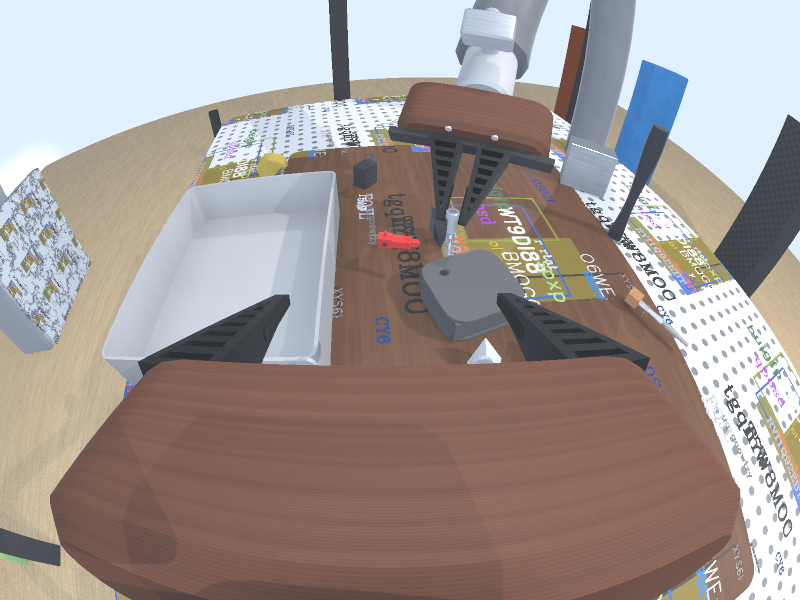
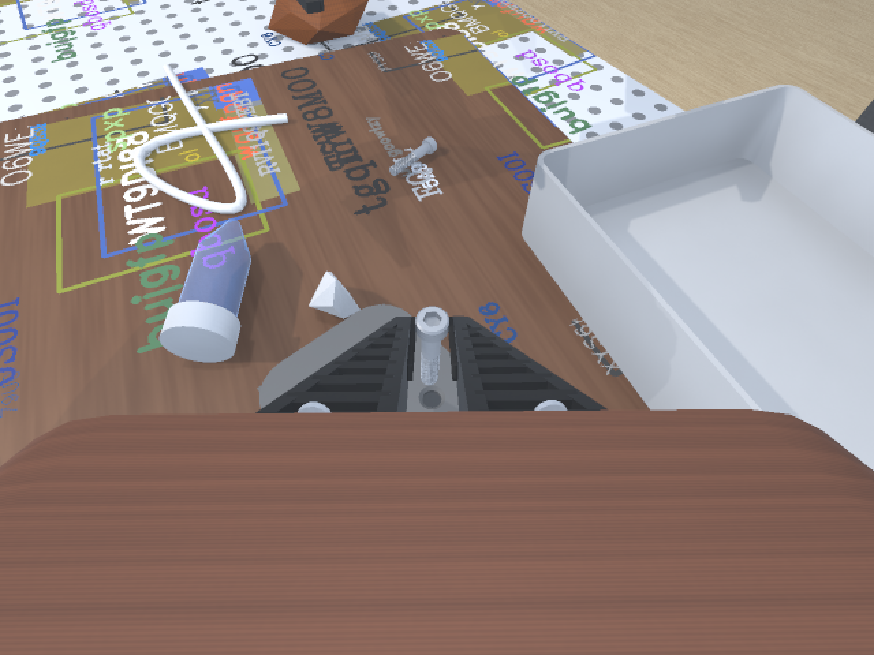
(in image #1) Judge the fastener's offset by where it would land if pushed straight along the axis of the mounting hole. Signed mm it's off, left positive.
-1.0 mm
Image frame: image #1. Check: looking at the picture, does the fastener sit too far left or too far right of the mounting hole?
Too far right
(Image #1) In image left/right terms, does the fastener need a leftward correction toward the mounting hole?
Yes
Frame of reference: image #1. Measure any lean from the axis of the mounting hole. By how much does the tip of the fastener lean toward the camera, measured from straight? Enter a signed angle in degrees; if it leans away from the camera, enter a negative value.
2°
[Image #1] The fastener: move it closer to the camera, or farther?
Closer
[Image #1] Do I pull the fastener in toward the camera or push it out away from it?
Pull it in toward the camera, 1.2 mm.
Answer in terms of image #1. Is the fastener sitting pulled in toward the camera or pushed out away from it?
Pushed out away from the camera, 1.2 mm.
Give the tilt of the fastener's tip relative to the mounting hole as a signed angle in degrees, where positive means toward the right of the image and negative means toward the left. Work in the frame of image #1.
+2°
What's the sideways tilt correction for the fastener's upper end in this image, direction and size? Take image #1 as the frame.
Right, 2°
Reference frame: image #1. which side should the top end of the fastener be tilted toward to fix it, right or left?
right
